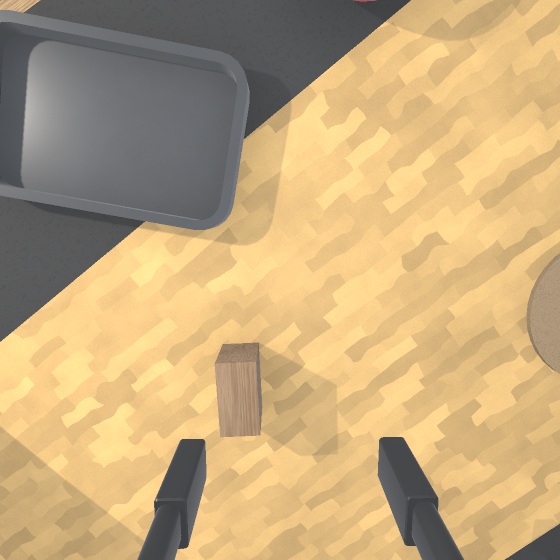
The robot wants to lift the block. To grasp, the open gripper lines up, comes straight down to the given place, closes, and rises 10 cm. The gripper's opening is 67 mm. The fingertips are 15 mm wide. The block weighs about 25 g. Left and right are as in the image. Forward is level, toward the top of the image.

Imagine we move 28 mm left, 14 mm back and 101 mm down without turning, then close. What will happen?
It's held firmly, and lifts cleanly.
